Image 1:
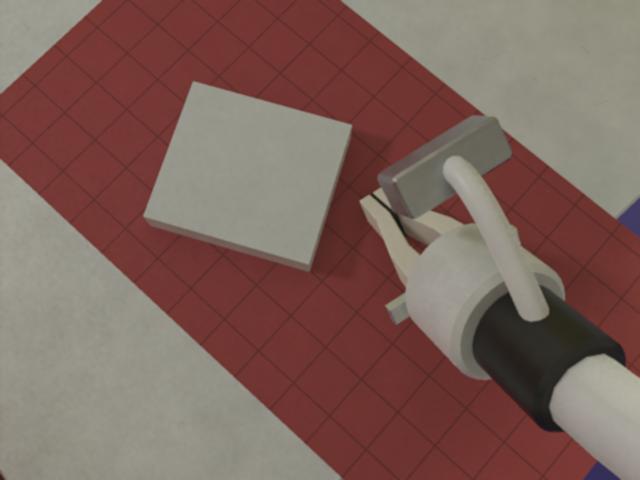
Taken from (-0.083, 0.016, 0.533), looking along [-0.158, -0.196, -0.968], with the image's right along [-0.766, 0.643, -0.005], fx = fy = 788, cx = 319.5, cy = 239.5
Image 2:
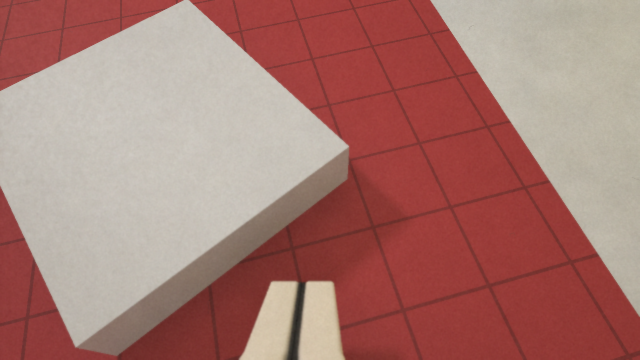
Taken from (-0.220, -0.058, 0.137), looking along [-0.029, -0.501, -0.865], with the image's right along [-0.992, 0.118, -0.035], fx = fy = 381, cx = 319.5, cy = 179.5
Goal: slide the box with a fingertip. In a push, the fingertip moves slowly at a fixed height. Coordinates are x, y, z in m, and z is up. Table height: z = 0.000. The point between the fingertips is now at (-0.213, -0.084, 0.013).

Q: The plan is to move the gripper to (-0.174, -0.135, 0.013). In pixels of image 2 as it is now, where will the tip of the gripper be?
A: (186, 184)

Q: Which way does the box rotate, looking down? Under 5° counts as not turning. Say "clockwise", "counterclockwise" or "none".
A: none
